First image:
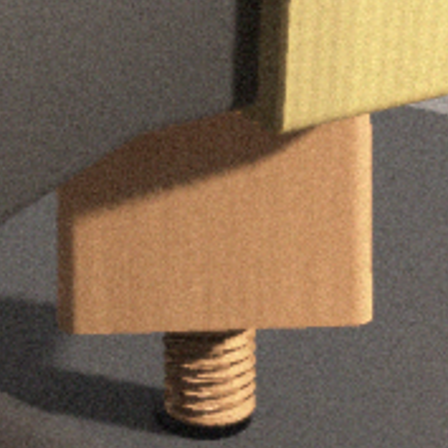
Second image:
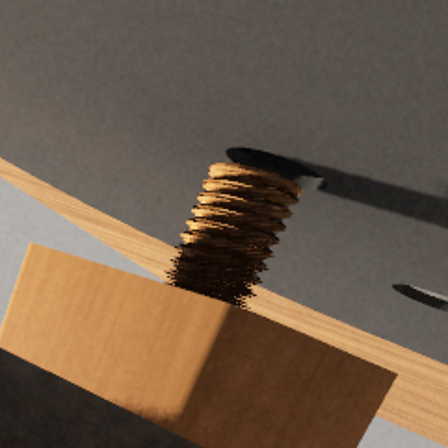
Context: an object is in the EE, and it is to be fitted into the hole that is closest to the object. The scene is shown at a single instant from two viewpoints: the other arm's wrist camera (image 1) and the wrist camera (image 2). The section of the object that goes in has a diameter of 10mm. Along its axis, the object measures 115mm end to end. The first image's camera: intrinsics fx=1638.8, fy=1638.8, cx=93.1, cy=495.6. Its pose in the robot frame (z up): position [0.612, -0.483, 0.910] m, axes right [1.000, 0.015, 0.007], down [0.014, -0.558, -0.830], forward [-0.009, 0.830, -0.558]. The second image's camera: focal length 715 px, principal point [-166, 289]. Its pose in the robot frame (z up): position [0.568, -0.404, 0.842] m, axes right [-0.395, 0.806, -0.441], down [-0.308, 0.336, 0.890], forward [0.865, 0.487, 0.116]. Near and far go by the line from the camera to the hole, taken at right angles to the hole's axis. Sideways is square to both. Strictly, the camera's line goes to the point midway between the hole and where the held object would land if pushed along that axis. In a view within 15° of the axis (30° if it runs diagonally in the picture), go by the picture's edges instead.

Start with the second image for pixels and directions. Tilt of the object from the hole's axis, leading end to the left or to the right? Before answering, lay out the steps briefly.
Leading end at [256, 176]
20 mm back along its center line: [184, 338]
If it were straight, that would be at [168, 332]
The difference has a component of 17.4 px to the right
At about 9.42 px/mm, that's 17.4 / 9.42 = 1.8 mm
Its tail end leans asin(1.8 / 20) = 5° that way, so its leading end points to the left
=> left

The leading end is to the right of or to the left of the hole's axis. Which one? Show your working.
Leading end at [256, 176], hole at [274, 168]
Gap along the axis ≈ 1.7 mm
Pushed straight in, it lands at [263, 163]
Its miss has a component of 12.5 px to the left
Scale that way ≈ 9.81 px/mm
Offset = 12.5 / 9.81 = 1.3 mm
=> left
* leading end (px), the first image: [209, 407]
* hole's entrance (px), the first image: [202, 414]
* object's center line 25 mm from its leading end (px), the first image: [207, 183]
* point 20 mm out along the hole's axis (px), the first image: [210, 247]
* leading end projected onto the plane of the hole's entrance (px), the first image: [208, 420]
